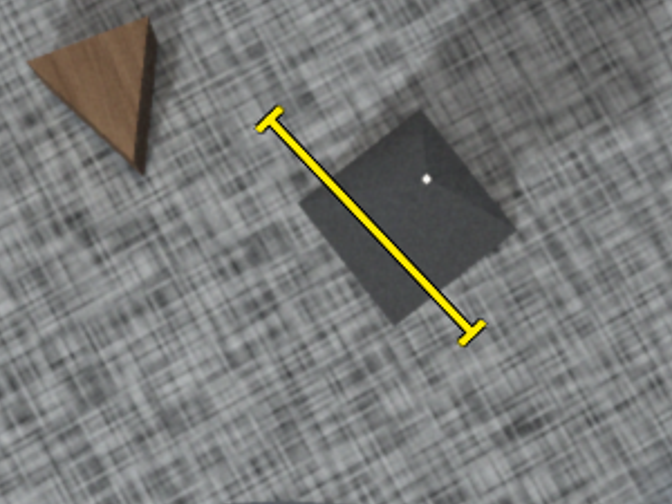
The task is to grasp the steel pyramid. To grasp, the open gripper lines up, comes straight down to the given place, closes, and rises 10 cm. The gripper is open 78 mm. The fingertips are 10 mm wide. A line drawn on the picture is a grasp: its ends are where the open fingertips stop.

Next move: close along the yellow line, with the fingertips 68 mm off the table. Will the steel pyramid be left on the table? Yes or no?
Yes
